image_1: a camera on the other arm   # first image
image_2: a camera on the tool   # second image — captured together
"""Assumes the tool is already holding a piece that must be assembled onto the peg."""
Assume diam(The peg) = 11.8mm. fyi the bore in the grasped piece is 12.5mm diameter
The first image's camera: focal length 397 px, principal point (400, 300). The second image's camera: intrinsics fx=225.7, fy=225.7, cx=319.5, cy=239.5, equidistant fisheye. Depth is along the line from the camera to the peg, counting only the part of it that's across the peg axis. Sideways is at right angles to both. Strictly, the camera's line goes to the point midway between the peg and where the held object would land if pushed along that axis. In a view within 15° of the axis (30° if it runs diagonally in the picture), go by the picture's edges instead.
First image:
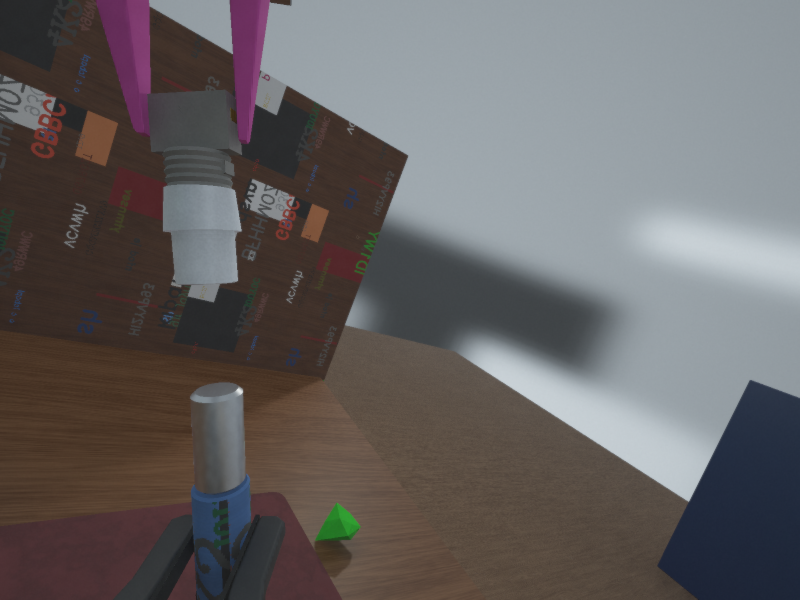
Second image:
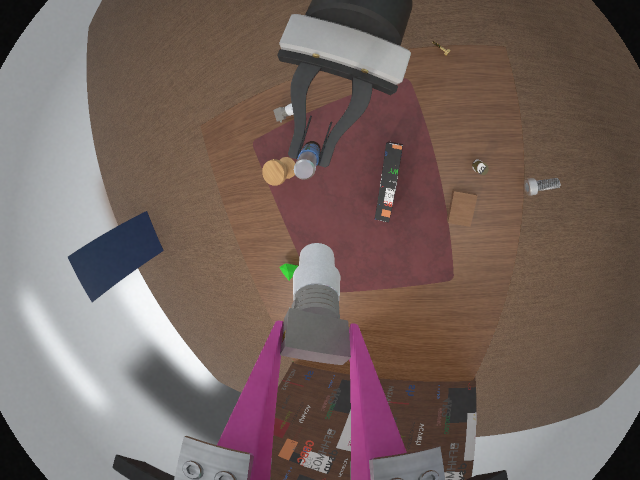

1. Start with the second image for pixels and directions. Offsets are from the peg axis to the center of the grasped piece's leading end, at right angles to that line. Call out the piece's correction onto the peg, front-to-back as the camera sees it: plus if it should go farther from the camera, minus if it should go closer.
-39.8 mm

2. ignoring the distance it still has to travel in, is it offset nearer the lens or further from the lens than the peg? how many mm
further from the lens, 39.8 mm

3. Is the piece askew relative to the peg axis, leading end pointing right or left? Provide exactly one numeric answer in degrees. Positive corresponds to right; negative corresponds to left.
-2

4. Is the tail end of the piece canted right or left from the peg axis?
right

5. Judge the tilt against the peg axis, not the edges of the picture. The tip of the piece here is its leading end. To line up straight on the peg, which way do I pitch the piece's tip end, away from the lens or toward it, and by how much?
Away from the lens, 2°

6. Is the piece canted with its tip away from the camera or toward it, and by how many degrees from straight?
Tip toward the camera, 2°
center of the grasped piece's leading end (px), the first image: (207, 282)
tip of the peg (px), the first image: (217, 389)
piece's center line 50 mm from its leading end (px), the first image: (195, 125)
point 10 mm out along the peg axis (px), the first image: (215, 349)
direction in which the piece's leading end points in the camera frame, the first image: [0.02, 0.99, 0.12]
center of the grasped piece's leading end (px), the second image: (316, 256)
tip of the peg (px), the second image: (304, 170)
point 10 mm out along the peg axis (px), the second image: (302, 175)
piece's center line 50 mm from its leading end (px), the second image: (316, 338)
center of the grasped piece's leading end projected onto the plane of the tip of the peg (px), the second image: (318, 235)
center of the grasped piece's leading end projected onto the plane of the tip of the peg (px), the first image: (210, 347)

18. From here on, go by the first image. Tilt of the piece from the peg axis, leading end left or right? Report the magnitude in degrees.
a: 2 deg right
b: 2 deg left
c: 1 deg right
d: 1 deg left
a

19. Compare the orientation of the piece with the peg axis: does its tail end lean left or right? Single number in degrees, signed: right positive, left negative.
-2
